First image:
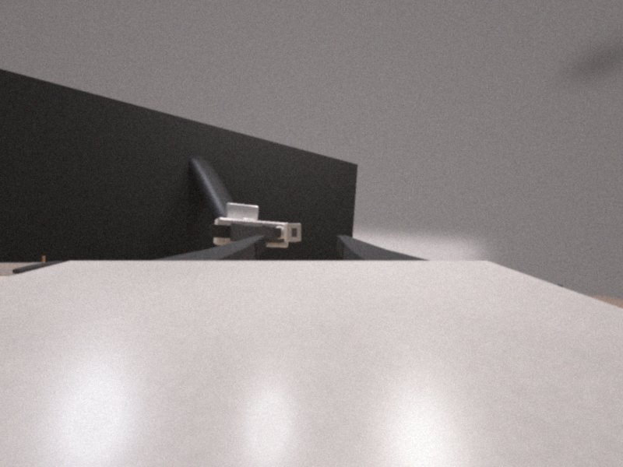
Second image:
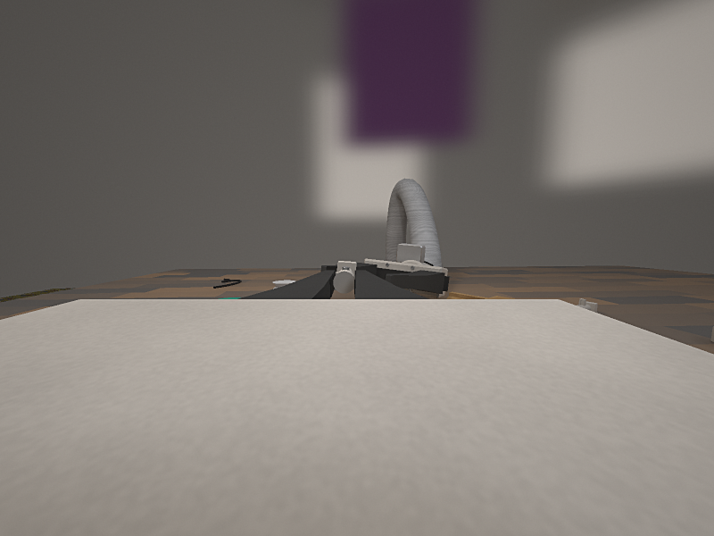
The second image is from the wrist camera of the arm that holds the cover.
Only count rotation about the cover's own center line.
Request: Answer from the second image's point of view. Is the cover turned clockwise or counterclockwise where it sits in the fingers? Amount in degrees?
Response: 4 deg clockwise
